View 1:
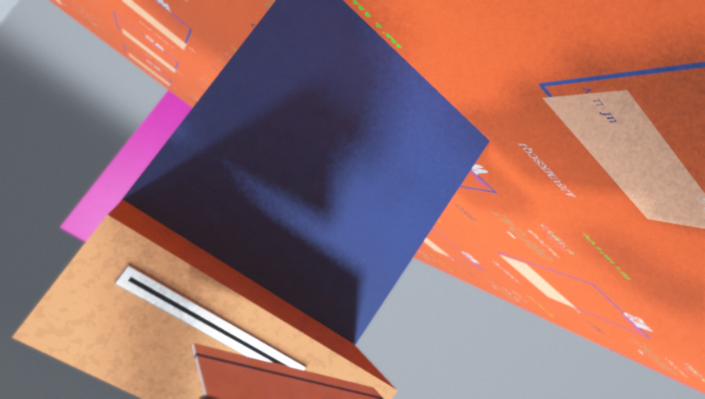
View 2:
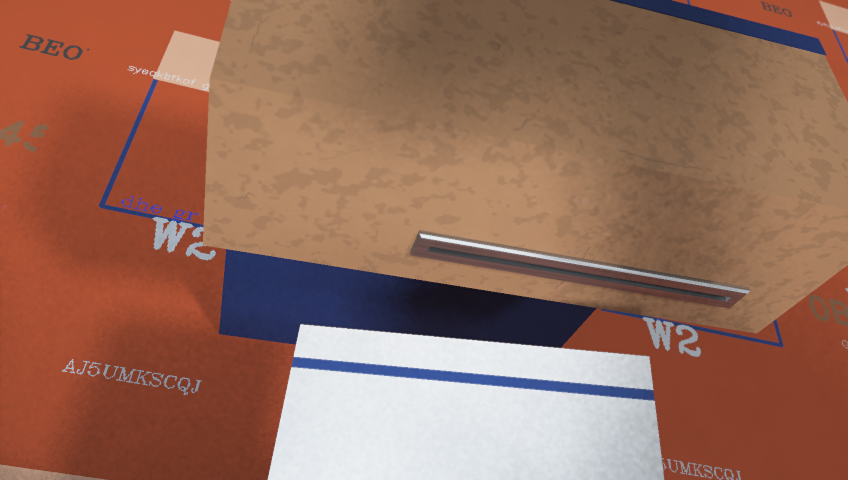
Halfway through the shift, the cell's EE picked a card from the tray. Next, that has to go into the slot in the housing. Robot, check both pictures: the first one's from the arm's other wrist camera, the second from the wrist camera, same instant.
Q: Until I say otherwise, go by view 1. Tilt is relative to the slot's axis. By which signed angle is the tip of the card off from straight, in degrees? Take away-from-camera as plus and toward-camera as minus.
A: -3°
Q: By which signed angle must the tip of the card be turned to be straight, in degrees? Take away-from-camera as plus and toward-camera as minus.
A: +3°
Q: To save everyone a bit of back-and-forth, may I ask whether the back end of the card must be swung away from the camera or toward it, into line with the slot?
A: Toward
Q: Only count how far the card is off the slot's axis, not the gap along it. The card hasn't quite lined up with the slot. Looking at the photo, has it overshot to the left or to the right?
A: It has overshot to the right.
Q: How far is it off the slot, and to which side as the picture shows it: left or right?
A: 13.5 mm to the right
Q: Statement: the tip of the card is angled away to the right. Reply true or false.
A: false
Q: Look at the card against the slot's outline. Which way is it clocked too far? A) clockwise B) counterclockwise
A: B
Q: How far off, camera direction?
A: 13.6 mm too far from the camera.
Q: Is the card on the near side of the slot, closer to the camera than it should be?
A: No
